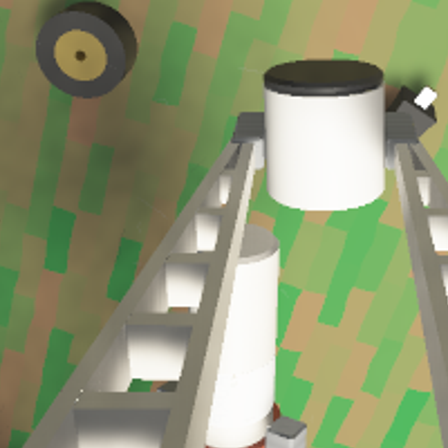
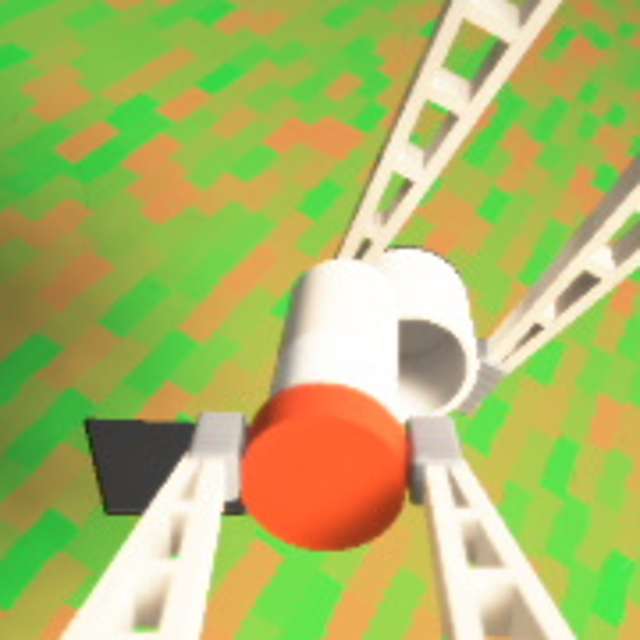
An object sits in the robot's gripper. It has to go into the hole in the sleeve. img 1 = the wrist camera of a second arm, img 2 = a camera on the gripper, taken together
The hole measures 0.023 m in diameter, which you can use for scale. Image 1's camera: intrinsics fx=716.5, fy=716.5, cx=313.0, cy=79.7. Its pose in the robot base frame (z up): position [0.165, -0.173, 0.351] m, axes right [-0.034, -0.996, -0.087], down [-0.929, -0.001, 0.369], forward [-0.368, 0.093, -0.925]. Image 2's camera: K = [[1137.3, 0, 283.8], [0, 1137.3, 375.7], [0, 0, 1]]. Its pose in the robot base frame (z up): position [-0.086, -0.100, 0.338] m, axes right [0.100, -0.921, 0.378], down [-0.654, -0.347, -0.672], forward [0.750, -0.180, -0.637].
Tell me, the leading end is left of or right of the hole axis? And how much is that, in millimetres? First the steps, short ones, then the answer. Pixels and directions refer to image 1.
Leading end at (234, 239), hole at (325, 188)
Gap along the axis ≈ 7.7 mm
Pushed straight in, it lands at (233, 206)
Its miss has a component of 92.9 px left
Scale that way ≈ 4.5 px/mm
Offset = 92.9 / 4.5 = 20.6 mm
Final answer: left, 20.6 mm

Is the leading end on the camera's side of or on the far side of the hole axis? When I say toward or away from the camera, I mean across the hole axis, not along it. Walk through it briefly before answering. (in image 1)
Image 1: leading end at (234, 239), hole at (325, 188)
Image 2: leading end at (342, 306), hole at (408, 369)
Let g be the gap along the axis, d the offset away from image 1's camera, and s the offset to the right in image 1
s ≈ -20.6 mm
In image 1 it looks 10.8 mm out along the axis: 0.93 g - 0.37 d - 0.02 s = 10.8
In image 2 it looks -12.3 mm out along the axis: 0.54 g + 0.65 d + 0.53 s = -12.3
Solving: g = 7.8 mm, d = -8.6 mm
Final answer: camera's side

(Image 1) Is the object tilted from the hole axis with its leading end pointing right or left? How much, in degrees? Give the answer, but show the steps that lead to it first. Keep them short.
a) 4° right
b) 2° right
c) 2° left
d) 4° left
Leading end at (234, 239)
50 mm back along its center line: (230, 437)
If it were straight, that would be at (244, 437)
The difference has a component of 13.7 px left
At about 4.3 px/mm, that's 13.7 / 4.3 = 3.2 mm
Its tail end leans asin(3.2 / 50) = 4° that way, so its leading end points right
Final answer: a
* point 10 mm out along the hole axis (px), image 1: (326, 228)
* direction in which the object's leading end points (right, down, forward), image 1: [0.04, -0.97, -0.22]
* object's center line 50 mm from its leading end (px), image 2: (323, 469)
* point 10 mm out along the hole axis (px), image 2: (411, 398)
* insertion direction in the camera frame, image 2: [0.04, -0.54, 0.84]
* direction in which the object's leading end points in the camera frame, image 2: [0.10, -0.52, 0.85]
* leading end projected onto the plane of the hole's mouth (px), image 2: (342, 286)
